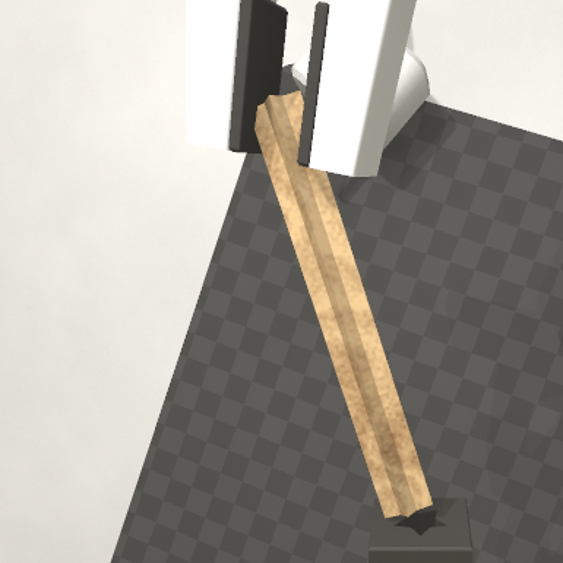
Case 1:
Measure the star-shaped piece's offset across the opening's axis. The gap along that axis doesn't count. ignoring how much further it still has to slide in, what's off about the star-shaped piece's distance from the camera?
it's too far

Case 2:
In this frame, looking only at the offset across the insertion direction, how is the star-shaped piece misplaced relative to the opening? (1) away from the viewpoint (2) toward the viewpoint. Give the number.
1

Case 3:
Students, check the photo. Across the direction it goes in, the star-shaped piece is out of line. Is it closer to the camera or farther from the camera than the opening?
Farther

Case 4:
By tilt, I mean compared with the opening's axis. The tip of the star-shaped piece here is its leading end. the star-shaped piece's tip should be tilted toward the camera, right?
no

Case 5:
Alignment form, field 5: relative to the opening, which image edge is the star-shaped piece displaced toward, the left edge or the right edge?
Left edge

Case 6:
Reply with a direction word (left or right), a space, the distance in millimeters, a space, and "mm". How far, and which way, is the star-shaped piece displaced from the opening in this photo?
left 1.9 mm

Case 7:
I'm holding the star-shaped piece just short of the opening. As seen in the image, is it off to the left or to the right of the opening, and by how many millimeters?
To the left, 1.9 mm

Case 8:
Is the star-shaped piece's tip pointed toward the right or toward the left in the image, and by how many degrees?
Toward the right, 17°

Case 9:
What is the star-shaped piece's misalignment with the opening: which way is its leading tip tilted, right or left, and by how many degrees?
Right, 17 degrees
